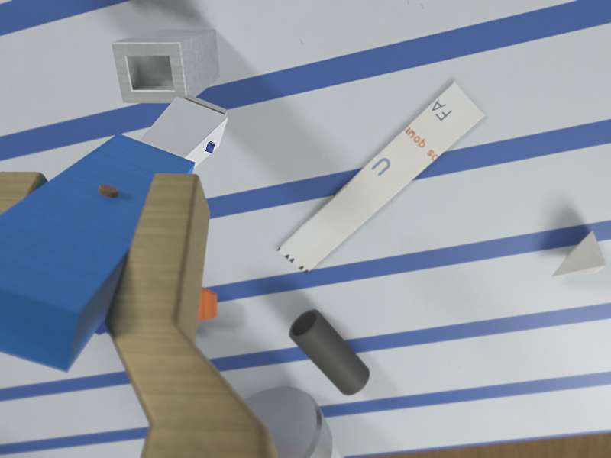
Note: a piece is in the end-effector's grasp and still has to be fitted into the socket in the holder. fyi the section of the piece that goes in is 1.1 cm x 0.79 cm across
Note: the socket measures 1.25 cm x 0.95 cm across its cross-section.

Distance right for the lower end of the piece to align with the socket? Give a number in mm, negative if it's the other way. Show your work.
Tip at (204, 115), socket at (150, 73)
Gap along the axis ≈ 14.4 mm
Pushed straight in, it lands at (216, 103)
Its miss has a component of 62.9 px right
Scale that way ≈ 3.36 px/mm
Offset = 62.9 / 3.36 = 18.7 mm
Answer: -18.7

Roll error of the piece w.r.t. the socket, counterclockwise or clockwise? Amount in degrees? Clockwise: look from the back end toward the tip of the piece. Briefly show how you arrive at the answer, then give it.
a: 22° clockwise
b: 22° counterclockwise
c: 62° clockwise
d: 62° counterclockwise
Across its tip, its midline runs from (186, 108) to (223, 122)
Matched to the socket, that would run from (185, 115) to (223, 115)
So it's rolled about 22° clockwise
Answer: a

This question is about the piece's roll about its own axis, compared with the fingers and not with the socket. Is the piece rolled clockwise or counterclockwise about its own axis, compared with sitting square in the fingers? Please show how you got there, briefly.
Across its tip, its midline runs from (186, 108) to (223, 122)
Square in the fingers, that would run from (185, 115) to (223, 115)
So it's rolled about 22° clockwise
Answer: clockwise

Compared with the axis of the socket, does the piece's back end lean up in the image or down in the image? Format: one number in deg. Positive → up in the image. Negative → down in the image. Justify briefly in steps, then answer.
Tip at (204, 115)
50 mm back along its center line: (133, 187)
If it were straight, that would be at (133, 187)
The difference has a component of 0.0 px down in the image
At about 5.44 px/mm, that's 0.0 / 5.44 = 0.0 mm
Its back end leans asin(0.0 / 50) = 0° that way
Answer: 0

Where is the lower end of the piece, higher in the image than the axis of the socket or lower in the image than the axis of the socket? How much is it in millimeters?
lower, 8.3 mm

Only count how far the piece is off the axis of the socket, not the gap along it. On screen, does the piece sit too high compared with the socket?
No
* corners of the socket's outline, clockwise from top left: (125, 56), (168, 56), (173, 90), (132, 90)
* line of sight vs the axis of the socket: 23°
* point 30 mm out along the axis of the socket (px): (104, 95)
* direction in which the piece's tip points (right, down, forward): [0.05, -0.47, 0.88]
